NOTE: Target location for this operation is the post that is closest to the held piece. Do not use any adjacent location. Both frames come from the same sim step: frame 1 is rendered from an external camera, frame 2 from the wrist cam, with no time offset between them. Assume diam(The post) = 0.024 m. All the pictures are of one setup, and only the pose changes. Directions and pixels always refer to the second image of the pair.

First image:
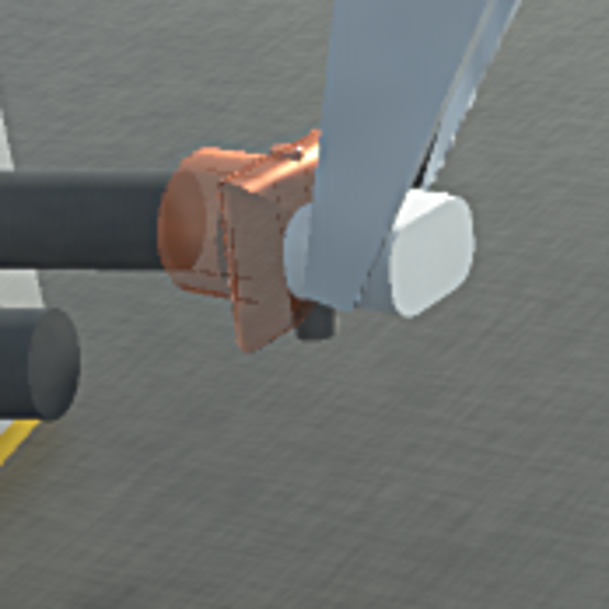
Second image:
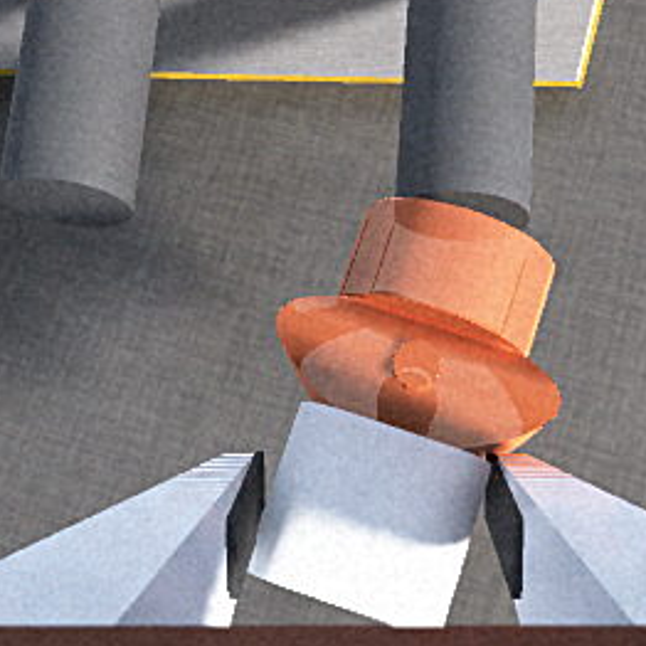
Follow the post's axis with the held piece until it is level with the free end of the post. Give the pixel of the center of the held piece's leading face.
(461, 217)

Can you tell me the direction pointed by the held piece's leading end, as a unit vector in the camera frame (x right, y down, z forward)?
[0.32, -0.93, 0.18]

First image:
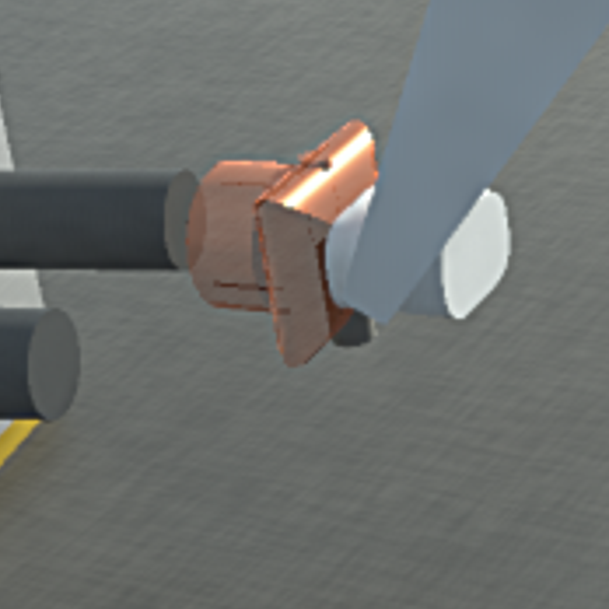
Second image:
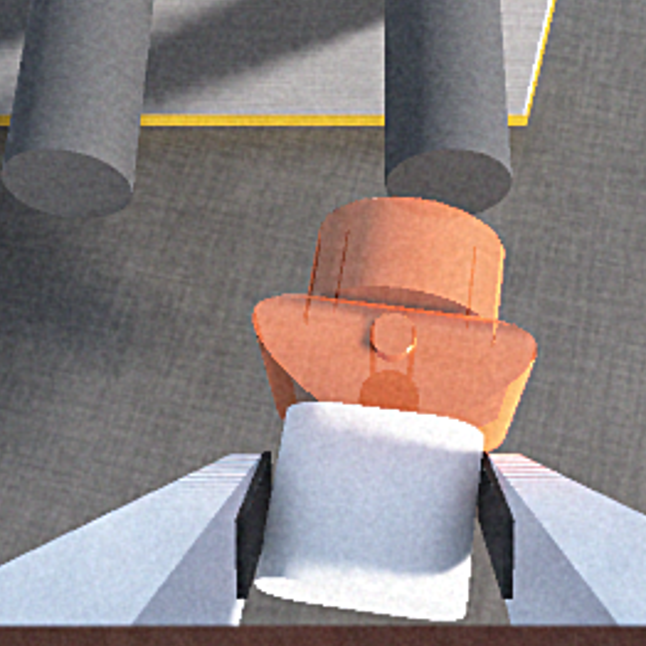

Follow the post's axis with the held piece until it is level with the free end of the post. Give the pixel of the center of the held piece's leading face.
(410, 185)

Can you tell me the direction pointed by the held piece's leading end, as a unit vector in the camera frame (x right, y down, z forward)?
[0.14, -0.91, 0.38]

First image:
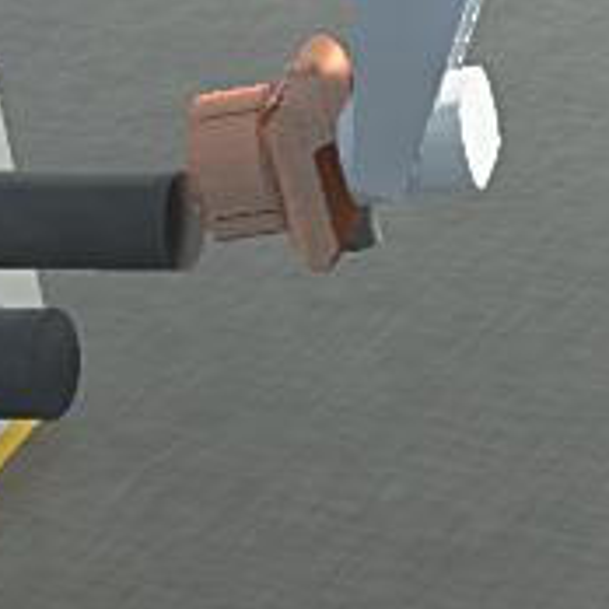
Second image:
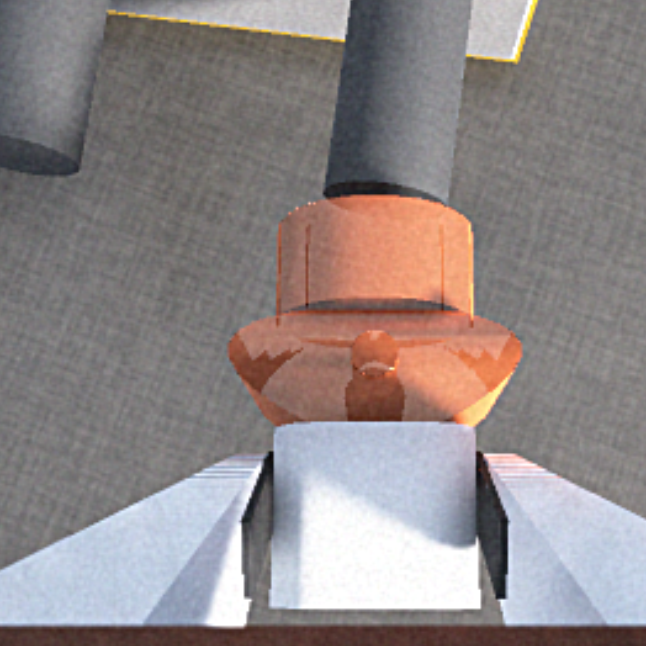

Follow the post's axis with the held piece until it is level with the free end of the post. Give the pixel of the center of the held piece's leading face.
(381, 179)

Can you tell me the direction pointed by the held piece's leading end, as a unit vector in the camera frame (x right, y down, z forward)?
[0.00, -0.97, 0.23]

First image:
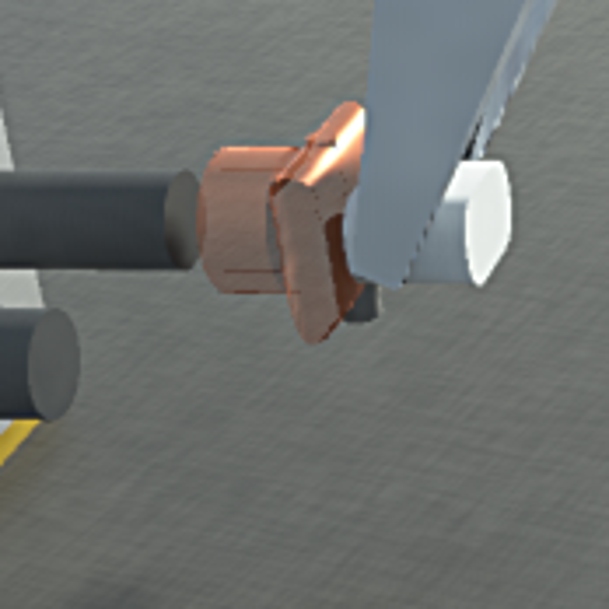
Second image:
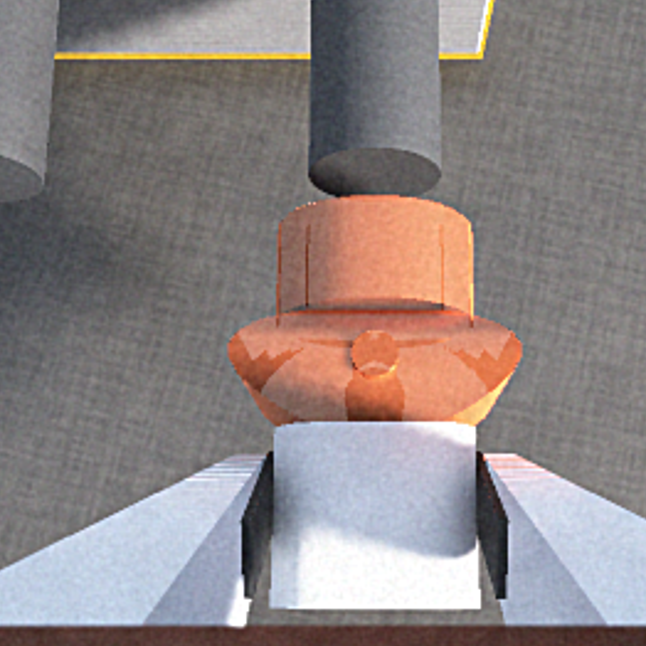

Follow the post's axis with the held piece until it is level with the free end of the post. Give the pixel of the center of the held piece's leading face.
(374, 176)

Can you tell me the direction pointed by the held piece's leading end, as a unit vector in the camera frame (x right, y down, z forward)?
[0.00, -0.97, 0.23]

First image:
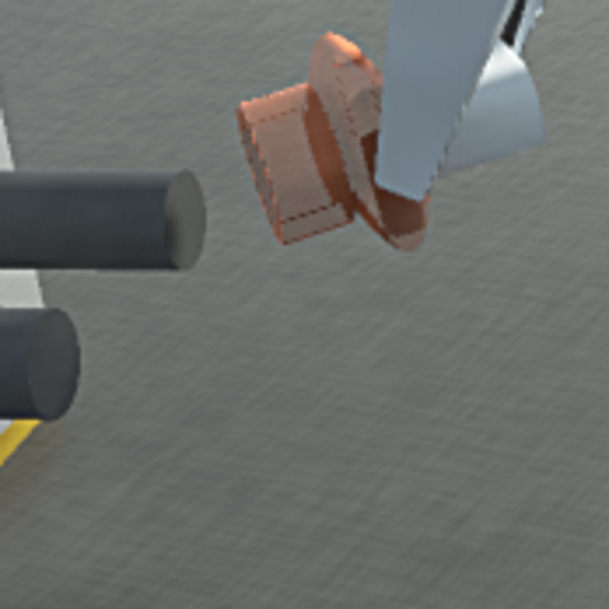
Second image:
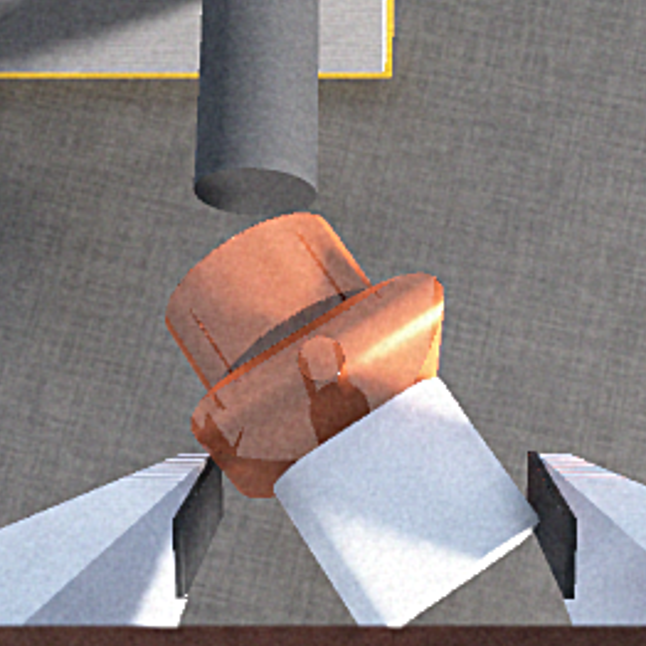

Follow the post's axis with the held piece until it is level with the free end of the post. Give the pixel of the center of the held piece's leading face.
(252, 169)

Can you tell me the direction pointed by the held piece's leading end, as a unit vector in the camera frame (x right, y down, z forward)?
[-0.55, -0.78, 0.28]

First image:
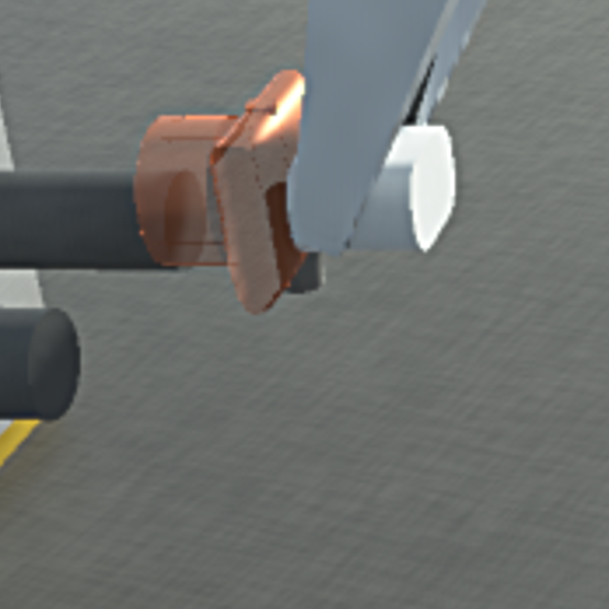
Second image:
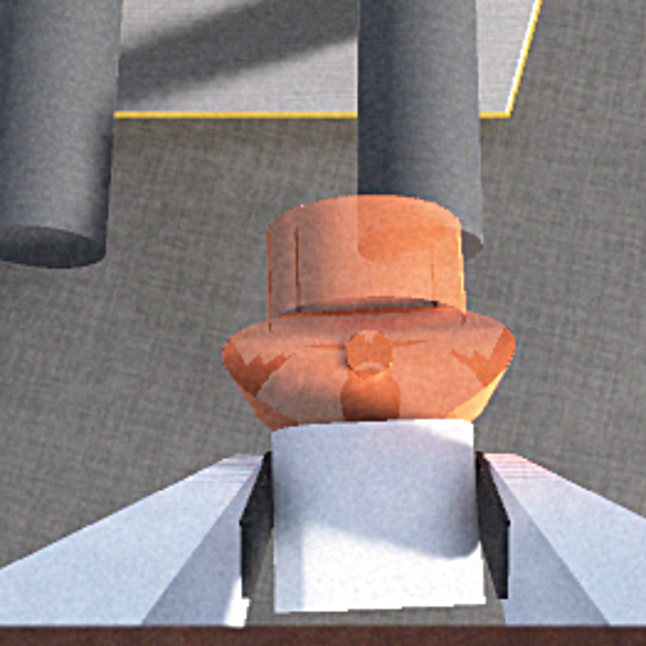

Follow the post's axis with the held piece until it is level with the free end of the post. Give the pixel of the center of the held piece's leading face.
(363, 223)

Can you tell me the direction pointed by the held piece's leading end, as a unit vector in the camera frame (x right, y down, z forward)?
[-0.04, -0.97, 0.24]
